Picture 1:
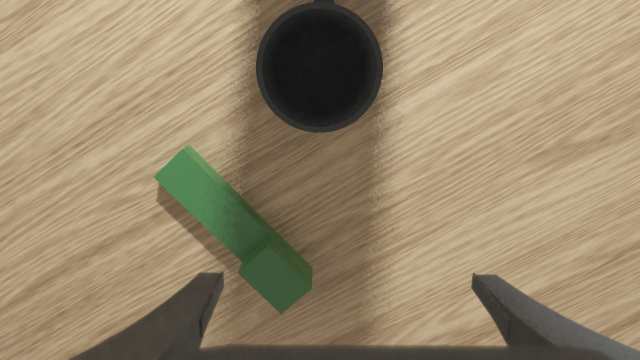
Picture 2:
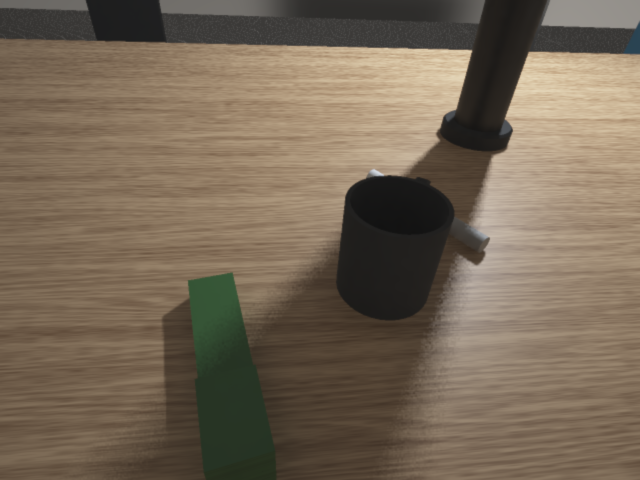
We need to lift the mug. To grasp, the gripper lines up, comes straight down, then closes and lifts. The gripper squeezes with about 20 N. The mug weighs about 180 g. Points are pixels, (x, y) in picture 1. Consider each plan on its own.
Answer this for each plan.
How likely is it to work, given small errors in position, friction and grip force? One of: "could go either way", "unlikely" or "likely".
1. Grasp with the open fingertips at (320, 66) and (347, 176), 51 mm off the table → likely
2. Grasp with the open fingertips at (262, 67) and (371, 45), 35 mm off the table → could go either way
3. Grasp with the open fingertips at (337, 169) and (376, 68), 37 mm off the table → unlikely
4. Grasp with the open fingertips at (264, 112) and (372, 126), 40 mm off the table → unlikely
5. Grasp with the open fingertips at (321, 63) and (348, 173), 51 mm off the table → likely
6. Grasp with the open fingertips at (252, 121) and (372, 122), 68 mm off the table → unlikely
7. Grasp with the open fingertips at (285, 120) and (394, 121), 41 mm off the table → unlikely
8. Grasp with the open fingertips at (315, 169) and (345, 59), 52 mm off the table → likely
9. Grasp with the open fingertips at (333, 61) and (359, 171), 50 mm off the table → likely
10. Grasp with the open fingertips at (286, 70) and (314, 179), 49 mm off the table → likely
